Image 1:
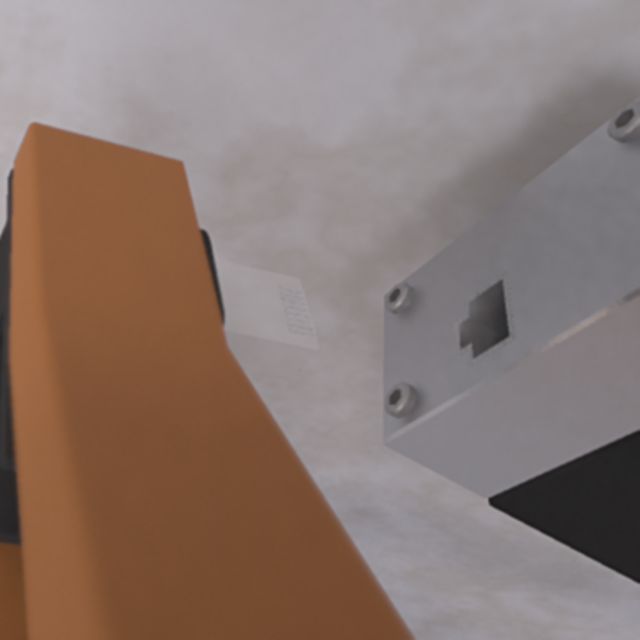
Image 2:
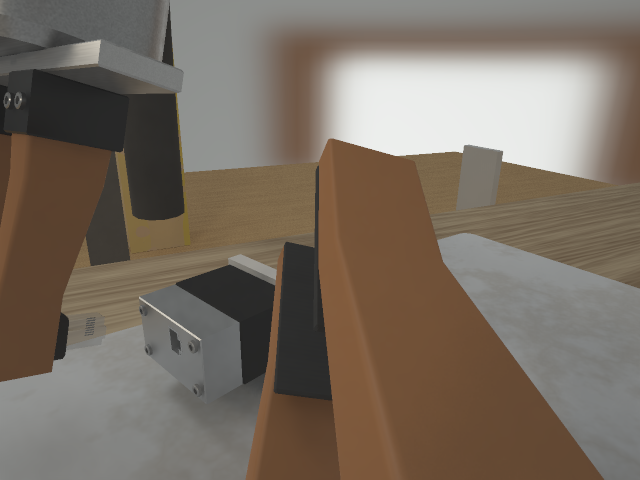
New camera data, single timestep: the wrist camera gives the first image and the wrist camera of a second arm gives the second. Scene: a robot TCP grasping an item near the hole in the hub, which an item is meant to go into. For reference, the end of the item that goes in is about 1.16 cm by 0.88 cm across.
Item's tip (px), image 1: (297, 328)
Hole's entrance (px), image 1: (488, 318)
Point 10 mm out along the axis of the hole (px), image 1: (432, 288)
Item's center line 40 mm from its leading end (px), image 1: (5, 264)
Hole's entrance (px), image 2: (174, 341)
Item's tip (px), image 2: (99, 328)
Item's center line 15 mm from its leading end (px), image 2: (60, 333)
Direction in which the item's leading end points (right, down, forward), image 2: [0.61, 0.03, 0.79]
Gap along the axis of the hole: 32 mm
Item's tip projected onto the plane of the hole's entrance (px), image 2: (170, 302)
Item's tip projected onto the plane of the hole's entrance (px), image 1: (496, 435)

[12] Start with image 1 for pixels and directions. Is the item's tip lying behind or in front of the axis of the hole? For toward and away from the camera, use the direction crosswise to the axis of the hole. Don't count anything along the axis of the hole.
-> In front

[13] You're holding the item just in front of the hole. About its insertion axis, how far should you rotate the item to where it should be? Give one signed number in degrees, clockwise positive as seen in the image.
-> +3.0°

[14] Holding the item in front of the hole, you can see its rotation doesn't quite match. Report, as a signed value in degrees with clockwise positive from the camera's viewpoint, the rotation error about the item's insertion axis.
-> -3.0 degrees

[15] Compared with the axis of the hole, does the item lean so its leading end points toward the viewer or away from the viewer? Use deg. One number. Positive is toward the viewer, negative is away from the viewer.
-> -11.2

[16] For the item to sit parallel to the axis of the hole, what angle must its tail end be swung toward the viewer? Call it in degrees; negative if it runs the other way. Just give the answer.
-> -11.2

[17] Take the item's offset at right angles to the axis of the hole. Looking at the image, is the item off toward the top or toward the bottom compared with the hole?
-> It's off toward the bottom of the image.

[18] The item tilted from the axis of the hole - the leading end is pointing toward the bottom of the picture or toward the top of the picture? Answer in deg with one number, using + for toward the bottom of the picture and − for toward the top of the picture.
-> -13.2

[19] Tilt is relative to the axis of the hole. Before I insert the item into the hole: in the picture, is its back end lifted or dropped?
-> Dropped

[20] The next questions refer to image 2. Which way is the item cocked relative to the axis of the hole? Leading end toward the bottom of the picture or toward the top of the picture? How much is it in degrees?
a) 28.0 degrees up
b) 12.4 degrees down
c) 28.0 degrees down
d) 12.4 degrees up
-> b

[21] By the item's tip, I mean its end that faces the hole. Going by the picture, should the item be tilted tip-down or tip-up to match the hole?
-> tip-up
